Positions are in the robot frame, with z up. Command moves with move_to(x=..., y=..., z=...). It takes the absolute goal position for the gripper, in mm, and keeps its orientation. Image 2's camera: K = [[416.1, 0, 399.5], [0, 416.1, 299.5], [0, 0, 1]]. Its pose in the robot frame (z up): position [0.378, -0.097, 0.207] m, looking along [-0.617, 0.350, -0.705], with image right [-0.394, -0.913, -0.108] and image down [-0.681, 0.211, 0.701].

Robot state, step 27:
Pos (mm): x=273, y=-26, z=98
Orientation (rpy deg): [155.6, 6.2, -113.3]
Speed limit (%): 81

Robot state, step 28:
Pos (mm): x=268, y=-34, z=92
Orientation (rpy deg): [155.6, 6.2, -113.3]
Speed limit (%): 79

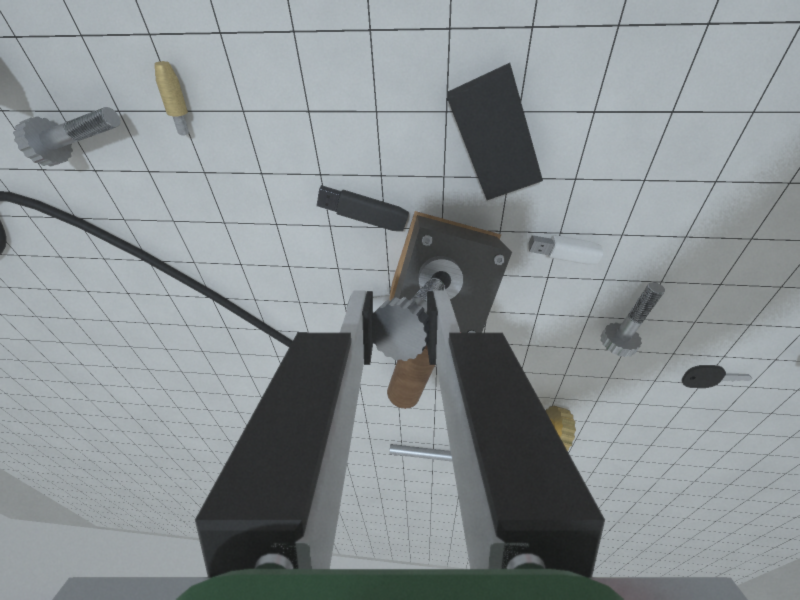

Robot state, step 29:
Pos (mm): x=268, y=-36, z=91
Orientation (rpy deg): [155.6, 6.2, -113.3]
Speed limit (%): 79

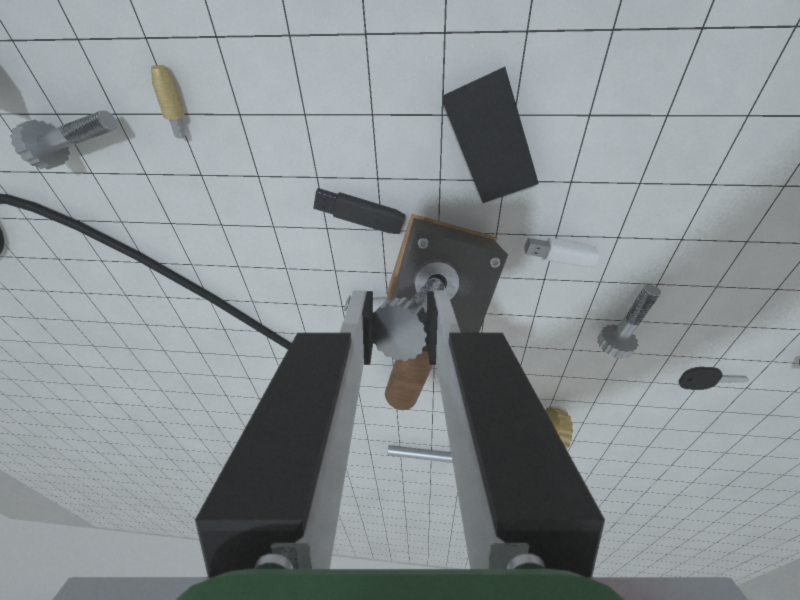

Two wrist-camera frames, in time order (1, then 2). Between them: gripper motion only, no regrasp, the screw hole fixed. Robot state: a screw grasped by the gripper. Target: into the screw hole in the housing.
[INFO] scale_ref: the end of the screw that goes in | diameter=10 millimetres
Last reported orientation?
[155.6, 6.2, -113.3]
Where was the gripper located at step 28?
x=268, y=-34, z=92
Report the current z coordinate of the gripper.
91
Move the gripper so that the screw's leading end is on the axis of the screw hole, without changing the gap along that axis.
move_to(x=266, y=-37, z=91)
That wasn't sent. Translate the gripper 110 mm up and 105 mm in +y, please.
move_to(x=268, y=69, z=201)
